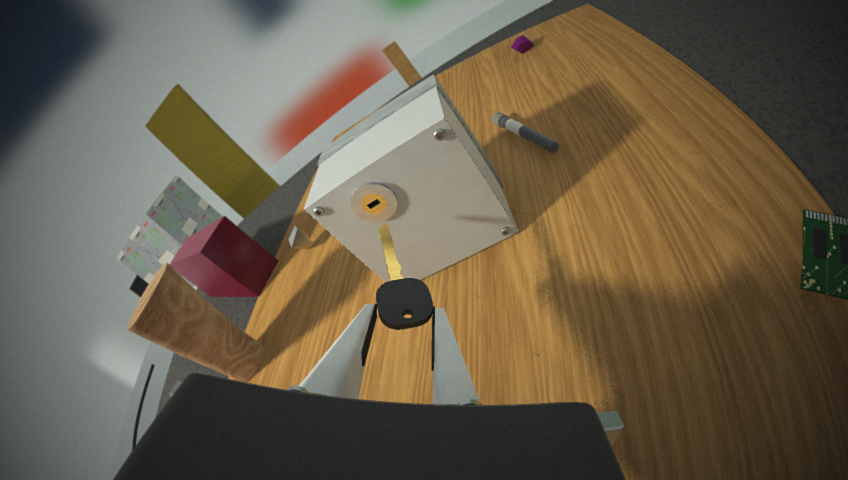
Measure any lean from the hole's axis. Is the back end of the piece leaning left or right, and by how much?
Right, 11°
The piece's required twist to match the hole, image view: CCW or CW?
CCW
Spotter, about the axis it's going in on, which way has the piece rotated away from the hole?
Clockwise
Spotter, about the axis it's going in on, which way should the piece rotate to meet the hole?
Counterclockwise
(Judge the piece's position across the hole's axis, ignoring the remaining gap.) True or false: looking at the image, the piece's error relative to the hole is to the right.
True
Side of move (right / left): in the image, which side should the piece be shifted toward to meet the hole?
Left
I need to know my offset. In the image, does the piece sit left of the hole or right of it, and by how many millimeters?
Right of it, 6 mm
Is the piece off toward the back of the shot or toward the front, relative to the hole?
Toward the back
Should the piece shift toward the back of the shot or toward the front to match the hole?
Toward the front
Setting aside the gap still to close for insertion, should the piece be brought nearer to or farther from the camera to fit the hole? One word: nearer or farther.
nearer
